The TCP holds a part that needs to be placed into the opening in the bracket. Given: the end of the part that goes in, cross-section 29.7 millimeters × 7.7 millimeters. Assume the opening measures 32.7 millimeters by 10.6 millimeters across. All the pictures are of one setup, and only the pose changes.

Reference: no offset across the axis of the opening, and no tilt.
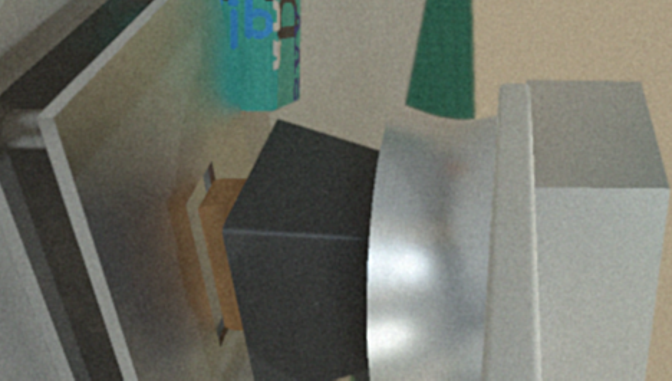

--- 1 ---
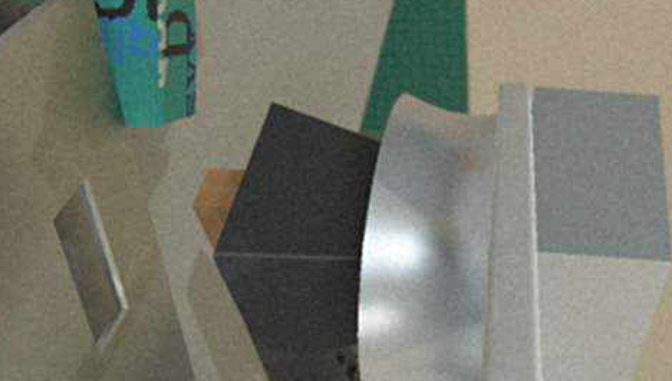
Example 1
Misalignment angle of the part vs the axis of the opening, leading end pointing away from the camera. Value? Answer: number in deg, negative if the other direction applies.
0
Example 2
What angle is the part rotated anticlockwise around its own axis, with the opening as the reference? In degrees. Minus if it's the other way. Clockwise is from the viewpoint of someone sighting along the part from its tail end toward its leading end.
17
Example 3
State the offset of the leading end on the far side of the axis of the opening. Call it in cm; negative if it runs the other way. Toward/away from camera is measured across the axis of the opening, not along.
-0.65
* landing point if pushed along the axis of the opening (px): (81, 230)
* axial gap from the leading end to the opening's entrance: 2.52 cm

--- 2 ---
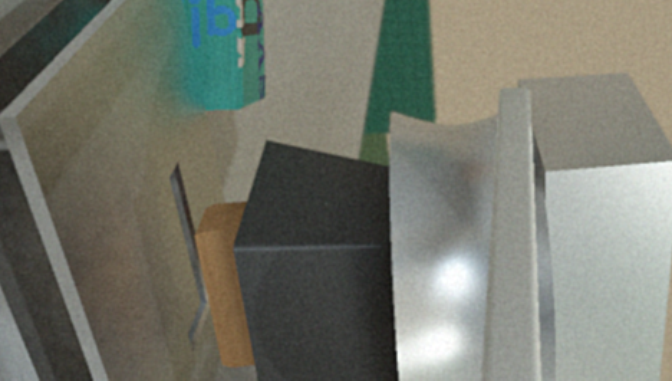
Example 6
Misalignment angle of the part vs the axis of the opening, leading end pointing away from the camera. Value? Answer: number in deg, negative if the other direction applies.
-3
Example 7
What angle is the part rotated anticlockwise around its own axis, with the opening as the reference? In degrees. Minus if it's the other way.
-4
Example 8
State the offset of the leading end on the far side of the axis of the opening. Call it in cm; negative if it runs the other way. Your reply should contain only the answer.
-0.24
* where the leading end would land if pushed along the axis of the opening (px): (178, 289)
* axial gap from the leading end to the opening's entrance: 0.61 cm

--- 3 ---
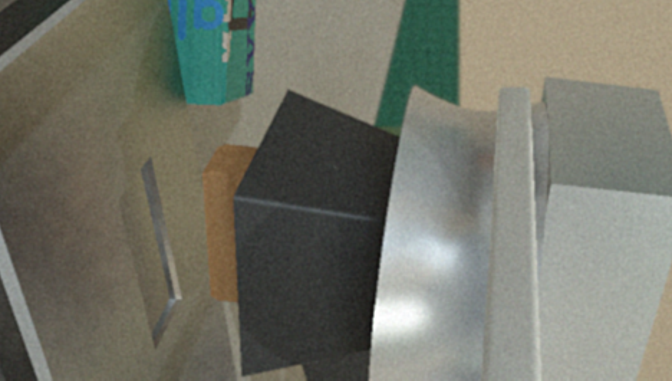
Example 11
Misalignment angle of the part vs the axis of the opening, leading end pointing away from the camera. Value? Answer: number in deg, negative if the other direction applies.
-3
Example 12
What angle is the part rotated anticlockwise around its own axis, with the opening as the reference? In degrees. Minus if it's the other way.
0
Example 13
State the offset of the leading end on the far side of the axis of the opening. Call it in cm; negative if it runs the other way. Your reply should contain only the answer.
0.03
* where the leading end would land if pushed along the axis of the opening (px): (159, 221)
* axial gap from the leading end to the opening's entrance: 0.97 cm

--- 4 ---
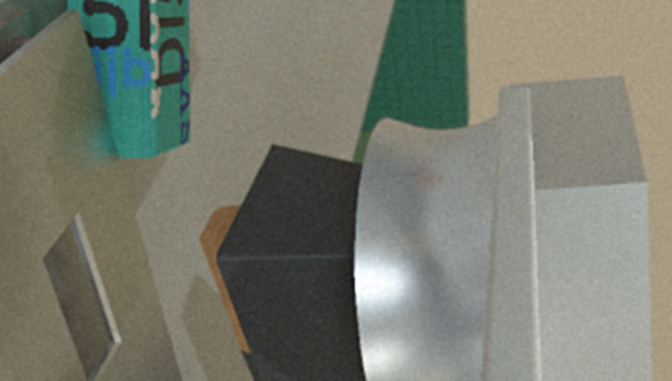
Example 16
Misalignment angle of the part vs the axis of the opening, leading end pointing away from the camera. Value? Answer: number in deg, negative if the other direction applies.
5
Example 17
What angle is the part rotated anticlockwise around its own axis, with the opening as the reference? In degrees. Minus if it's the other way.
0
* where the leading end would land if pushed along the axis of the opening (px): (87, 281)
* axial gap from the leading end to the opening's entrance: 2.62 cm

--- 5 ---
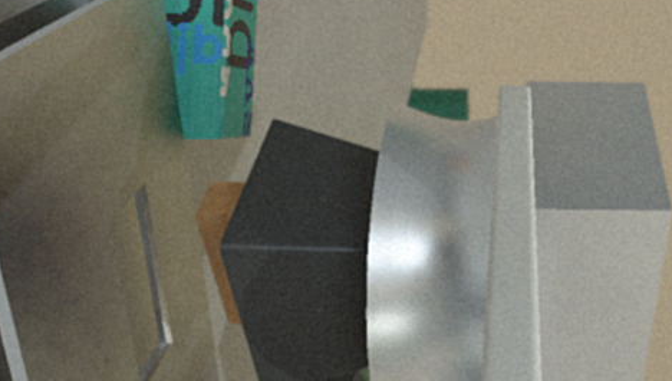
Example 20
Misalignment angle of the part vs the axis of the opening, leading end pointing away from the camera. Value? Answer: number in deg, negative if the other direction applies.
0
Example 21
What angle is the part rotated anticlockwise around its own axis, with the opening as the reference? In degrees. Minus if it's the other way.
14
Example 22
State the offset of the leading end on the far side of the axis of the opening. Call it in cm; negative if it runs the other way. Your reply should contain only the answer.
0.71
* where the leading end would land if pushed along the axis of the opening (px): (166, 255)
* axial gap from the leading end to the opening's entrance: 0.96 cm

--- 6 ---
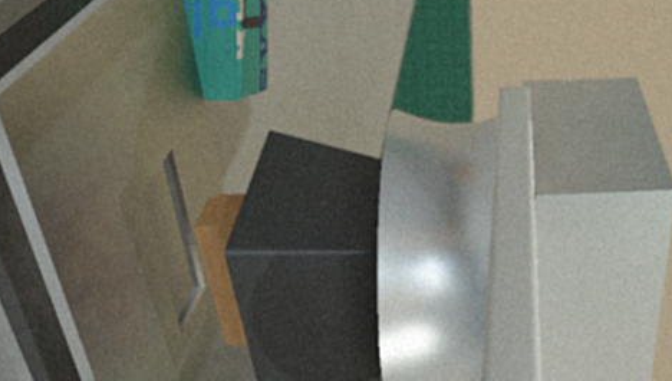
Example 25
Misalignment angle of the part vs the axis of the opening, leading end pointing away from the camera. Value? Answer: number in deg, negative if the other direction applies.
-2
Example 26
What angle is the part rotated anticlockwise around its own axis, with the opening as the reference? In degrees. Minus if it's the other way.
2
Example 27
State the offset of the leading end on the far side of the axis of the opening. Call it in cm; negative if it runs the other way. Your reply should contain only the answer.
-0.21
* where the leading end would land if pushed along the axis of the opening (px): (168, 272)
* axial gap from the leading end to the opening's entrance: 0.86 cm

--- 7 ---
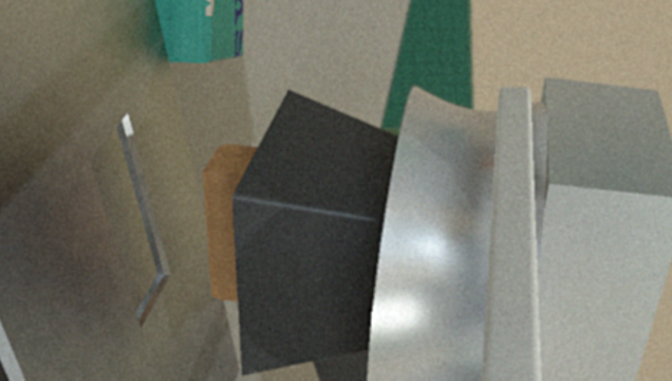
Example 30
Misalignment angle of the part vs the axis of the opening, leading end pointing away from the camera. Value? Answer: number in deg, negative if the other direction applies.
-4
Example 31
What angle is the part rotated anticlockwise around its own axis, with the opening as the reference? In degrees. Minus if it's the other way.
0
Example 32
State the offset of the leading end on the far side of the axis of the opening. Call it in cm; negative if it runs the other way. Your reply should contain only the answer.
1.43
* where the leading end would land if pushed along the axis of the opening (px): (173, 222)
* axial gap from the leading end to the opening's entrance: 0.74 cm
